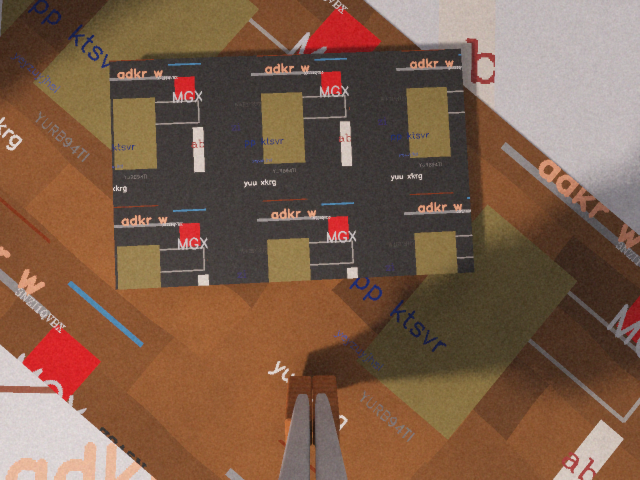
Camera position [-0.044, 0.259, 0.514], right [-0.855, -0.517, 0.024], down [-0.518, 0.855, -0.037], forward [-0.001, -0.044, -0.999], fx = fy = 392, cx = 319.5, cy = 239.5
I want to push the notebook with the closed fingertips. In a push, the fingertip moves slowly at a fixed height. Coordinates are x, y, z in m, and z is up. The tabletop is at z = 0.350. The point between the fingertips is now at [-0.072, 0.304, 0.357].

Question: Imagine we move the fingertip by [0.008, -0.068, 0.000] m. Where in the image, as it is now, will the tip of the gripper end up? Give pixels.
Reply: [383, 231]

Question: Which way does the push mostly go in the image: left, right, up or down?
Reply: up

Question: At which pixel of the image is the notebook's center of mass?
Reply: [292, 169]

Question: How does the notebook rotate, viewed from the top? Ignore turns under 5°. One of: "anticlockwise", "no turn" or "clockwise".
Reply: anticlockwise
